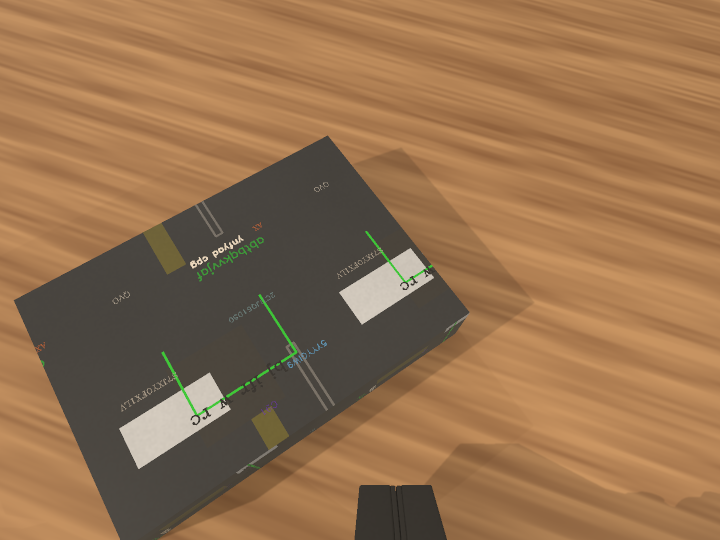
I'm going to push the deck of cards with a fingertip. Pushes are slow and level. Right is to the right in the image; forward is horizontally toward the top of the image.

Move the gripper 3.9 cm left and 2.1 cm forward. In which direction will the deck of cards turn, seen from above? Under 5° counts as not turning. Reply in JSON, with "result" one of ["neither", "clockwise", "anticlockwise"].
{"result": "clockwise"}

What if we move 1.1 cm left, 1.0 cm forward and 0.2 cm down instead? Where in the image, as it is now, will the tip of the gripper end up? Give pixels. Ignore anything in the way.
[338, 470]

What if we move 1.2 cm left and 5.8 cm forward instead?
[339, 263]
